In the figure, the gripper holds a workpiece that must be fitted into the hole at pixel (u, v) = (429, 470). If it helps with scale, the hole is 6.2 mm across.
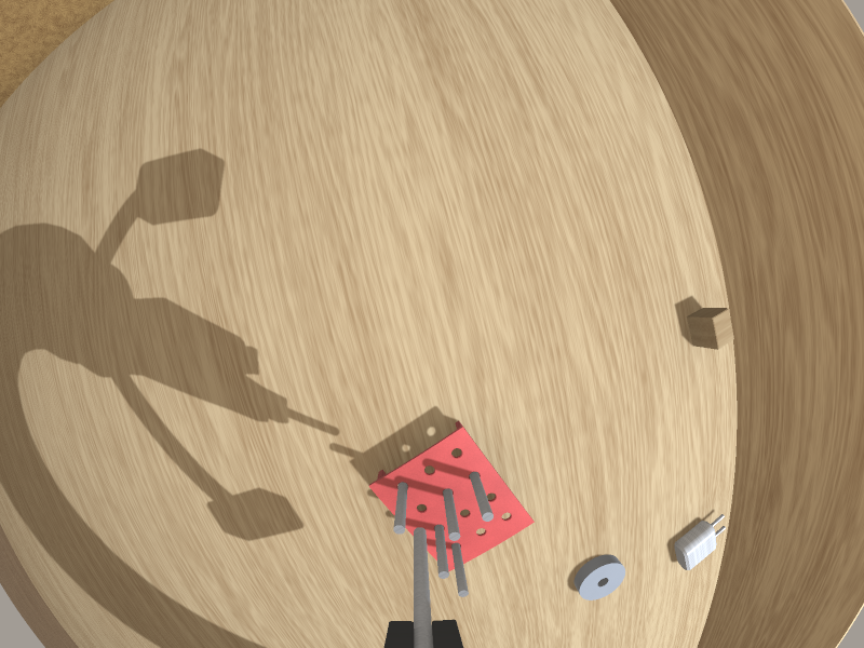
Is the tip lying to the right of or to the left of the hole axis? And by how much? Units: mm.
left, 6.0 mm
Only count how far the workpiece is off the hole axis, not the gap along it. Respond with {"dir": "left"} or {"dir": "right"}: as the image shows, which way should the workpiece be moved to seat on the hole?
{"dir": "right"}
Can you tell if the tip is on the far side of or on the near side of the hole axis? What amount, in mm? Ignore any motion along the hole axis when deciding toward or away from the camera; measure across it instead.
far side, 3.4 mm
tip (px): (419, 532)
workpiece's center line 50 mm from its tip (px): (422, 612)
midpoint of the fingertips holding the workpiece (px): (423, 634)
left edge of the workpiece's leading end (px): (413, 532)
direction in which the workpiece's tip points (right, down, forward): [-0.03, -0.03, 1.00]
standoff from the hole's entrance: 58.1 mm
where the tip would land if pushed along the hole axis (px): (419, 476)
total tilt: 1°
